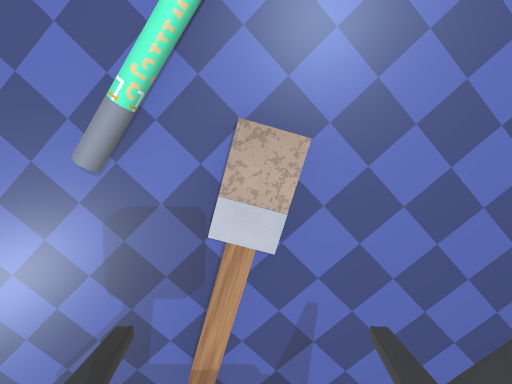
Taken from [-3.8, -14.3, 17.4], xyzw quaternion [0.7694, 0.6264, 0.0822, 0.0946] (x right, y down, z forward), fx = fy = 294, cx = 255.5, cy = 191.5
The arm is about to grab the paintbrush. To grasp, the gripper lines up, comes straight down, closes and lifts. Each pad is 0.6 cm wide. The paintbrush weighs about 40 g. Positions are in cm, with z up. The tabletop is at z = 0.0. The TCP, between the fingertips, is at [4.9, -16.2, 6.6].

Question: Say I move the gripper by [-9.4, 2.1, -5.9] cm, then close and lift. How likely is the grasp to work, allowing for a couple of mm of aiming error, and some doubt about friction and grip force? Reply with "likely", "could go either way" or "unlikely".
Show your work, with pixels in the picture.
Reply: Open fingertips: [162, 102] and [347, 104]
Their height above the table: 0.7 cm
Way in: clear.
Between the pads: nothing. They close 0.5 cm to the side of it.
Answer: unlikely

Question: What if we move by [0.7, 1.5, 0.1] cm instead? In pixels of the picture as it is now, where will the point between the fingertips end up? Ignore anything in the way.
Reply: [289, 340]

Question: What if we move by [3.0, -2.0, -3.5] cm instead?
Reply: [228, 337]

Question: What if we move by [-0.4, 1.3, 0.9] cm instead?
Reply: [281, 333]

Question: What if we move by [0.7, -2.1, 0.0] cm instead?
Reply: [208, 353]

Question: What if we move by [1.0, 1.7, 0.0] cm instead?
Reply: [294, 342]

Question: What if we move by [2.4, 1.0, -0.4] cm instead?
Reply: [283, 363]
